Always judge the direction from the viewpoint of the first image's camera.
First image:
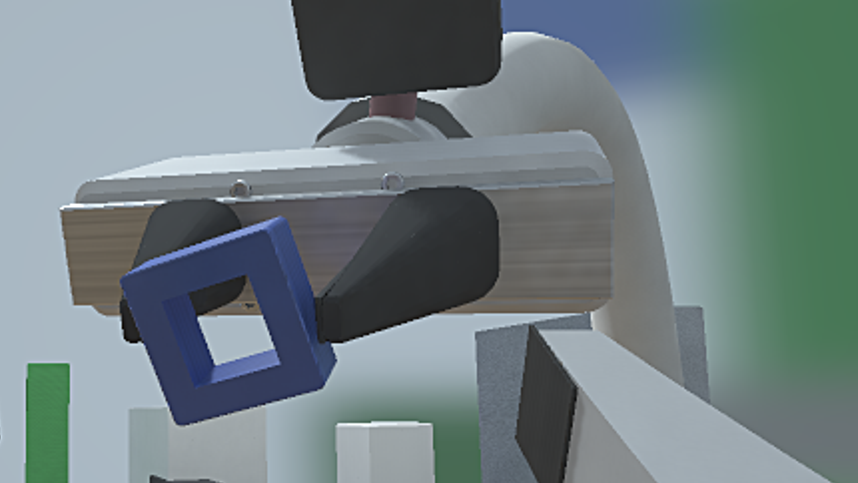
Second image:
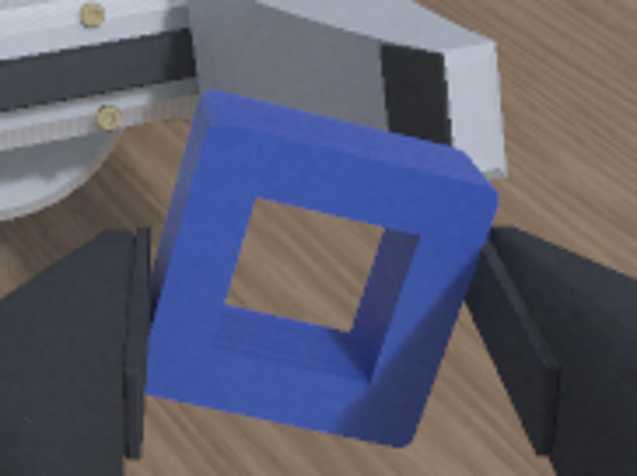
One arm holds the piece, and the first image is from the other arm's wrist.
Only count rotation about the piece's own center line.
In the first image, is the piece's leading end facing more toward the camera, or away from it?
Toward
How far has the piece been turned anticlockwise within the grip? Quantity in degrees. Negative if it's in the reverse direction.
15
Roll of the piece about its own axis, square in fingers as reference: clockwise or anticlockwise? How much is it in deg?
Anticlockwise, 15°
